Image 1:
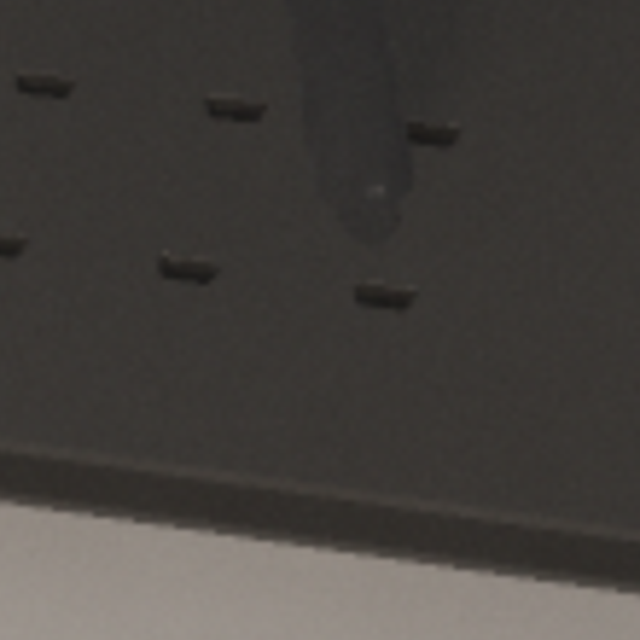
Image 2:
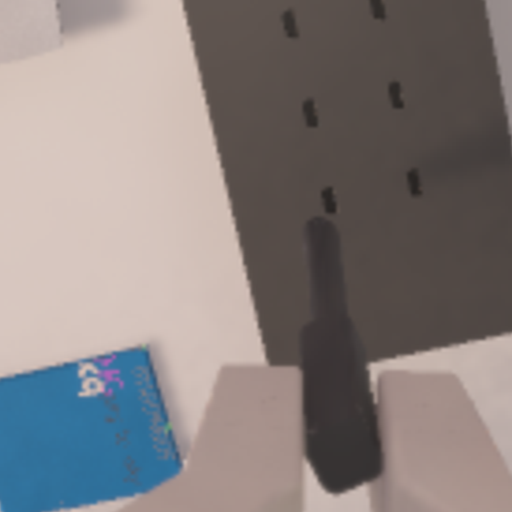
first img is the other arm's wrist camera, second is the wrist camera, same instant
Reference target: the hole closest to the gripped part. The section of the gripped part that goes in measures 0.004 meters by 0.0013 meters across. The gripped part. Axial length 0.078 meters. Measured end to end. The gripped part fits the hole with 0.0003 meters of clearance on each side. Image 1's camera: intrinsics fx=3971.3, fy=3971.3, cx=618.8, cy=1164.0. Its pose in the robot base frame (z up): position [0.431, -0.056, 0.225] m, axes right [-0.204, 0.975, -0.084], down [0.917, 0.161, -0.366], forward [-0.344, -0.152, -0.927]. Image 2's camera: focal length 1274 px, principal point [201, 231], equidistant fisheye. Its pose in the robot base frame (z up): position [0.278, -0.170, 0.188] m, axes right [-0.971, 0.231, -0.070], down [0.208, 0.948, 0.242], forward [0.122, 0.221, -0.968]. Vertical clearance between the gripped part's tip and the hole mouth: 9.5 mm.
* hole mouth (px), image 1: [384, 296]
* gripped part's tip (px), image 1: [373, 243]
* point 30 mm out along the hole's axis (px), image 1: [318, 27]
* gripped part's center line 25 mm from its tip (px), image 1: [335, 12]
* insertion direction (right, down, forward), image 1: [0.08, 0.37, 0.93]
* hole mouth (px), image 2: [329, 201]
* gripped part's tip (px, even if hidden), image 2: [319, 224]
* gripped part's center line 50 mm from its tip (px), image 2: [332, 346]
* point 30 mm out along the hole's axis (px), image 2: [335, 249]
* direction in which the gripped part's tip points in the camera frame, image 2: [0.06, -0.29, 0.96]
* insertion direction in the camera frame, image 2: [0.07, -0.24, 0.97]
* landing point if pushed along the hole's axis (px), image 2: [318, 210]
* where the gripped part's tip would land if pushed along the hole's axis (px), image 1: [392, 321]
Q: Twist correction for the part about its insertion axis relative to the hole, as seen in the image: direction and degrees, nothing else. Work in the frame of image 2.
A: clockwise 13.6°
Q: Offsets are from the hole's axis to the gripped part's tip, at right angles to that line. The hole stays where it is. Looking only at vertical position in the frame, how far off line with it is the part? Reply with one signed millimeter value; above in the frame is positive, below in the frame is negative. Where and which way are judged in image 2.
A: -1.5 mm
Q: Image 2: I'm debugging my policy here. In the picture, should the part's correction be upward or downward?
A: Upward
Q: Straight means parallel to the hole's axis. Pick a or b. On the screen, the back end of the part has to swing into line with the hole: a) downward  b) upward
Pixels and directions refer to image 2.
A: b
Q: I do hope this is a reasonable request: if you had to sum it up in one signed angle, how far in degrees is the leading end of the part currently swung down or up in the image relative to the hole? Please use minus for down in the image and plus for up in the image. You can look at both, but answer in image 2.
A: +2.7°
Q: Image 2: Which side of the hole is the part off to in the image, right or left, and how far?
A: Left, 1.7 mm
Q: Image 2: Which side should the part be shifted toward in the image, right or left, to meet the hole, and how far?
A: Right, 1.7 mm
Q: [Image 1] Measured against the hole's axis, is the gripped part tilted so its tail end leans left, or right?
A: right
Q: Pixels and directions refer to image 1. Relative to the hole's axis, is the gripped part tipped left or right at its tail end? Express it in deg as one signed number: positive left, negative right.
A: -2.5
